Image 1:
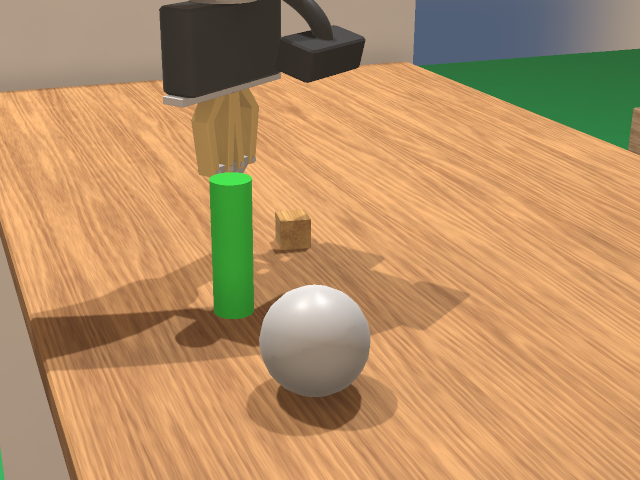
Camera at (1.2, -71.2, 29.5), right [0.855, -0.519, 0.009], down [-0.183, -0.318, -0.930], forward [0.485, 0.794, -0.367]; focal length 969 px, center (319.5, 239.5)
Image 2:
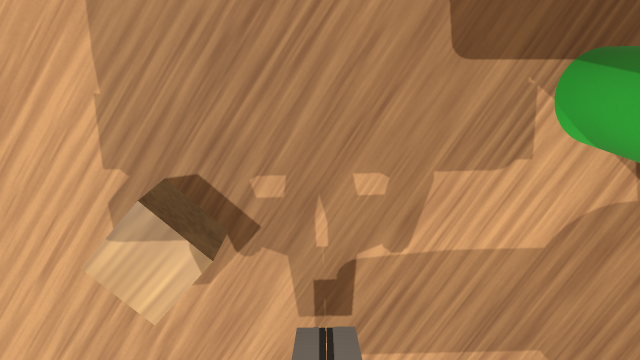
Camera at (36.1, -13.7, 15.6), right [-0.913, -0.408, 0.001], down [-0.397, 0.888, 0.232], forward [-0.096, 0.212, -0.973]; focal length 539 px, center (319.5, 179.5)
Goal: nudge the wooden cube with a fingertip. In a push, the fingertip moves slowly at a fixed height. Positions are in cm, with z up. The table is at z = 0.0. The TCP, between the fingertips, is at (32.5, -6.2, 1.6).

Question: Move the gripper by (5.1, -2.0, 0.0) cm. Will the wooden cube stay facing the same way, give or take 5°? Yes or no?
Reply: No
